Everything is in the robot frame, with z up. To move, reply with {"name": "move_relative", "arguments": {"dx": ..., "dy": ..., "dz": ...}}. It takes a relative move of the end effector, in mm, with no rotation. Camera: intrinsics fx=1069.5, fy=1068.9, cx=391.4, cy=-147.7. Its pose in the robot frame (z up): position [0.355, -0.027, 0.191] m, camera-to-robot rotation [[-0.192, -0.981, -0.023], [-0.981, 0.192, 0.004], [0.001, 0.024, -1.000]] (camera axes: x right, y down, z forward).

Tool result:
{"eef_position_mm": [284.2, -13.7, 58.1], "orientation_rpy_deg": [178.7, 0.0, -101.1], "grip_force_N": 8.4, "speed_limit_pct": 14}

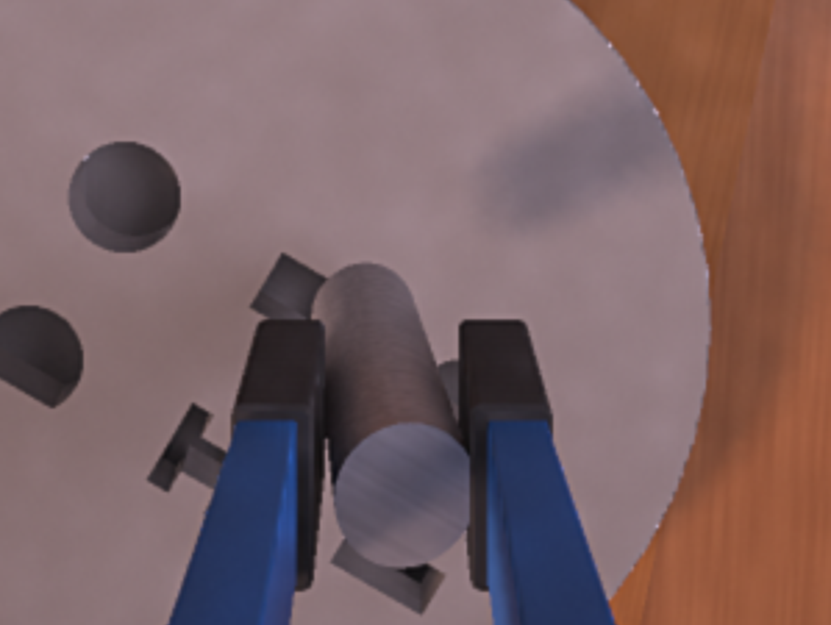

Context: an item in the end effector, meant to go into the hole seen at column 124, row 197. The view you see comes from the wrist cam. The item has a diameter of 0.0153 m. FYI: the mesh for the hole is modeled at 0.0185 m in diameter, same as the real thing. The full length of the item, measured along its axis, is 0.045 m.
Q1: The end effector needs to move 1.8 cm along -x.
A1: {"name": "move_relative", "arguments": {"dx": -18.0, "dy": 0.0, "dz": 0.0}}

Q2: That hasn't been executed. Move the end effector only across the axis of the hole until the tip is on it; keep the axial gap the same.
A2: {"name": "move_relative", "arguments": {"dx": 18.6, "dy": 36.6, "dz": 0.0}}
